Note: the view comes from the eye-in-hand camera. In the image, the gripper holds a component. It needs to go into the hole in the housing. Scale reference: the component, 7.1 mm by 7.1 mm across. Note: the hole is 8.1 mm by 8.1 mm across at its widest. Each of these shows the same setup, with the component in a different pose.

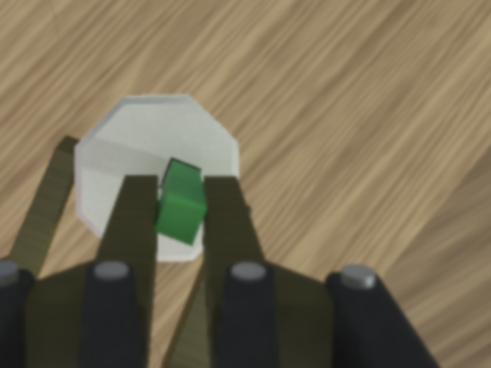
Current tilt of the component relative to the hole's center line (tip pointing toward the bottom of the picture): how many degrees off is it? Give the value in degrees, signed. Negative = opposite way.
-0.3
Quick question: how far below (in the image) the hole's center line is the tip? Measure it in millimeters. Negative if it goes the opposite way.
-0.1
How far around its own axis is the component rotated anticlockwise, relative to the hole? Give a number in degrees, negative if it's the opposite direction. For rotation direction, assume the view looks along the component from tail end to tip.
0.0
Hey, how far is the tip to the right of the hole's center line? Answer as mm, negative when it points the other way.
0.1

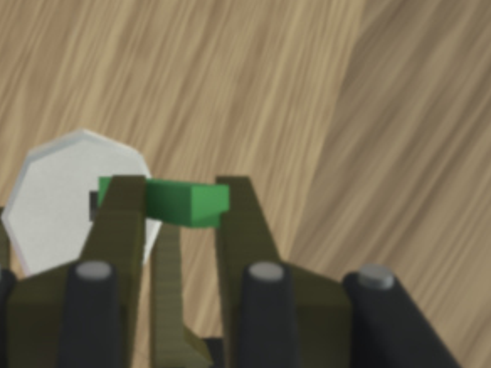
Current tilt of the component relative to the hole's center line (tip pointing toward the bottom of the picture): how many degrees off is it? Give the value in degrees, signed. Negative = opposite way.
3.9
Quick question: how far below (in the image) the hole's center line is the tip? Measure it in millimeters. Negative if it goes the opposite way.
-6.6
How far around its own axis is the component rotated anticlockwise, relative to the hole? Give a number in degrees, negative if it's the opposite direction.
-1.1
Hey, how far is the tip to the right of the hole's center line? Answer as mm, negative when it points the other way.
0.5
